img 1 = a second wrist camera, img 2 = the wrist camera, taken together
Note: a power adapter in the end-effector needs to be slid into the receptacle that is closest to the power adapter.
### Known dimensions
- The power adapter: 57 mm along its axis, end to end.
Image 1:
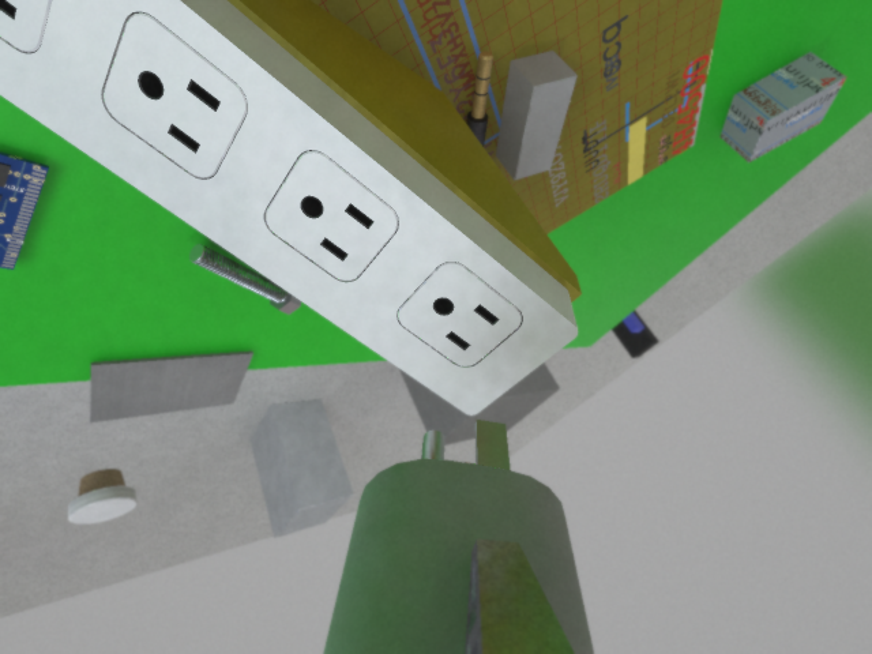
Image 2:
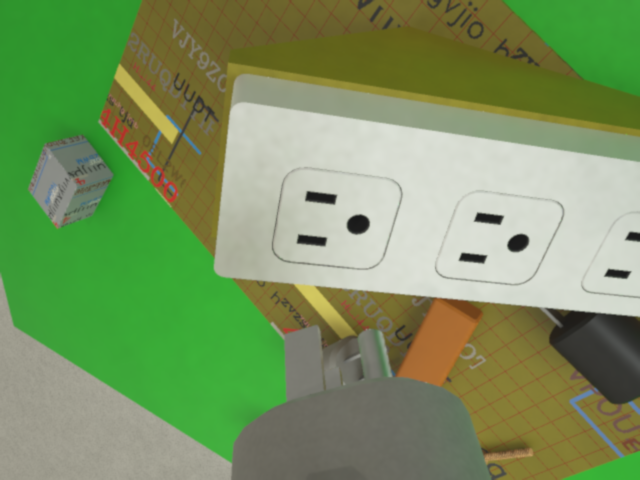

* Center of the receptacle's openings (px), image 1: [458, 318]
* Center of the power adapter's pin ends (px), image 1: [460, 441]
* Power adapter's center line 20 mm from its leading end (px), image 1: [459, 518]
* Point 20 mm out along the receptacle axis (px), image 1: [453, 360]
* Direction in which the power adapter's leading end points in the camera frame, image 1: [0.06, -0.50, 0.86]
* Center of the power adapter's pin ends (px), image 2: [339, 344]
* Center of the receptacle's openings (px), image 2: [336, 222]
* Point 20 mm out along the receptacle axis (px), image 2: [346, 268]
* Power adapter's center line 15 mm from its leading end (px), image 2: [349, 414]
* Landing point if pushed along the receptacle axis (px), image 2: [318, 220]
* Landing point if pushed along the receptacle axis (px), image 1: [470, 327]

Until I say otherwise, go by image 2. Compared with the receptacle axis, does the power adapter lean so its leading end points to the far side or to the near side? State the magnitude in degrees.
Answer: 4.7° to the near side

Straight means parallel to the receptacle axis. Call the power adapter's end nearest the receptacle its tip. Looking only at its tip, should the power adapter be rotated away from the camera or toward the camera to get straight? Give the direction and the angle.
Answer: Away from the camera, 4.7°

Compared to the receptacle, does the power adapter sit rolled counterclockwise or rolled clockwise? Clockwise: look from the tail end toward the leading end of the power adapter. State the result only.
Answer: Counterclockwise

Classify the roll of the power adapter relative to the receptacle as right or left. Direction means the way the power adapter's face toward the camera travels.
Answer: Left

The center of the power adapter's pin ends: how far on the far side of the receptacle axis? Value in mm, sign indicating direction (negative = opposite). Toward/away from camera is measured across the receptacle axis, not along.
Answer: -2

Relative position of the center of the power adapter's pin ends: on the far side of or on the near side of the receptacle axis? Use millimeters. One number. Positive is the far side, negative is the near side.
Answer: -2

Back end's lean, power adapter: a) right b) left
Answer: b

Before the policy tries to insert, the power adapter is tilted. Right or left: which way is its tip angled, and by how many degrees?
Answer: Right, 1.6 degrees
